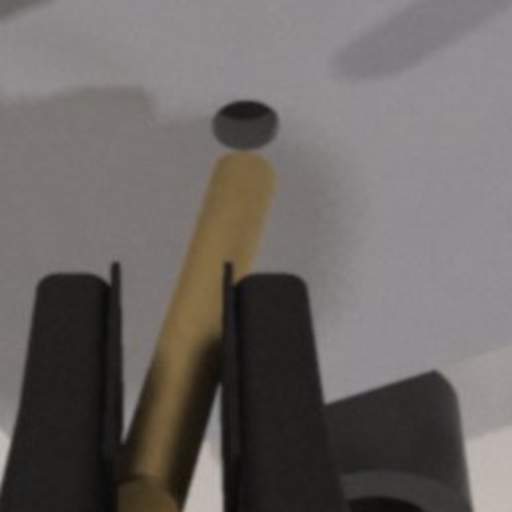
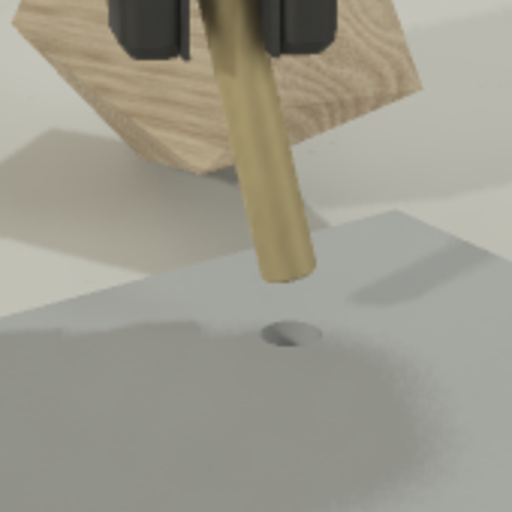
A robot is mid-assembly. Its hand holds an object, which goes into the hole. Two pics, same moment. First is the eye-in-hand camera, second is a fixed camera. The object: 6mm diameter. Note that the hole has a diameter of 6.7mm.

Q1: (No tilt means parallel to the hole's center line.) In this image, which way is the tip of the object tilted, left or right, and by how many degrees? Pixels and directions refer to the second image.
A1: Right, 13.3 degrees
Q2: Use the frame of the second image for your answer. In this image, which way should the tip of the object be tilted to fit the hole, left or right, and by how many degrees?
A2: Left, 13.3 degrees
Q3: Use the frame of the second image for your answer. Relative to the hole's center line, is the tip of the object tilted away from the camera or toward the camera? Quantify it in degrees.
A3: toward, 5.3°
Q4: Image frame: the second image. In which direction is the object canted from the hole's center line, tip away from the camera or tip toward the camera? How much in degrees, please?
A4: toward, 5.3°
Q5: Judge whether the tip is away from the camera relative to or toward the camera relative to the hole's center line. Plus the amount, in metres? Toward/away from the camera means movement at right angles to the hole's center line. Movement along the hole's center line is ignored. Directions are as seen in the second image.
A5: 0.0000 m
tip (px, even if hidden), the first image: [245, 174]
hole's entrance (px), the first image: [245, 125]
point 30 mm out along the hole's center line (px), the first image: [255, 366]
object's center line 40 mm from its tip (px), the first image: [152, 480]
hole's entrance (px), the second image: [291, 333]
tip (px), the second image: [290, 274]
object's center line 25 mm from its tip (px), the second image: [238, 47]
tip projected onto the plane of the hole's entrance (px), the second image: [288, 333]
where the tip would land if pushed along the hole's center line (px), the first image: [243, 125]
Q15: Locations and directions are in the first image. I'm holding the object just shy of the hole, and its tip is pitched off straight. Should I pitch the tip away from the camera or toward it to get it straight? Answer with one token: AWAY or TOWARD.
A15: TOWARD
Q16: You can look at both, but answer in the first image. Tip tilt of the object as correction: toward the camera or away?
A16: As correction, the tip should be tilted 8.3° toward the camera.
